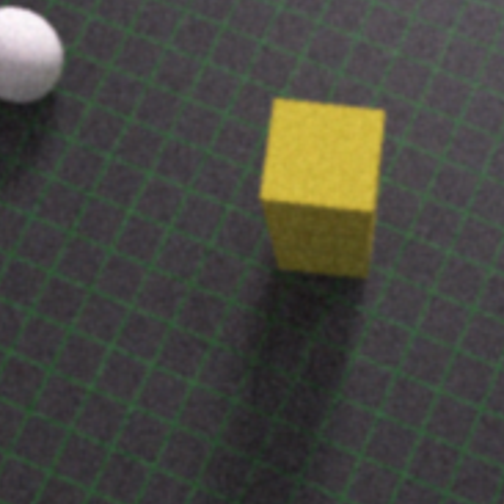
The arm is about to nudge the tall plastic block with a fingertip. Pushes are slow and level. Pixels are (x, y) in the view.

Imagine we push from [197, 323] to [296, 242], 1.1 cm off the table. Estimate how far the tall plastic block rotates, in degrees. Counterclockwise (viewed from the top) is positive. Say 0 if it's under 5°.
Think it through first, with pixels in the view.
In the view, it goes mostly right.
The center of mass is at [326, 197]. Projected to the push's height, it's at [327, 222].
The push's line passes through the center of mass.
Pushing right, through the center of mass, slides it with almost no turn.
Answer: 0
